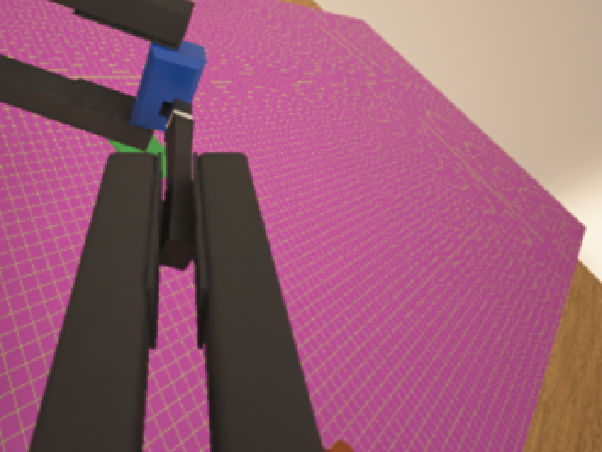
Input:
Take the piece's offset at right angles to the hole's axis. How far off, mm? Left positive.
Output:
-3 mm
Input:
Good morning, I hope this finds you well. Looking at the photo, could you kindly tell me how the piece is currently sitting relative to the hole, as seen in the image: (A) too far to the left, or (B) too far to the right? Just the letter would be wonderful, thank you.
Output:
B
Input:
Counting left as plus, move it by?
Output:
3 mm
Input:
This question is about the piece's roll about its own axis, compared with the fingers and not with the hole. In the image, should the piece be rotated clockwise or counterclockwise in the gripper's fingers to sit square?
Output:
counterclockwise
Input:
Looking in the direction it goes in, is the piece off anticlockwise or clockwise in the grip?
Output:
clockwise
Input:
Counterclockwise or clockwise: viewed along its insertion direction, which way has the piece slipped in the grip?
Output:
It has slipped clockwise in the grip.
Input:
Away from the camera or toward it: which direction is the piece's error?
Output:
Toward the camera.
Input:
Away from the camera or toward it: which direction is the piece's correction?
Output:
Away from the camera.
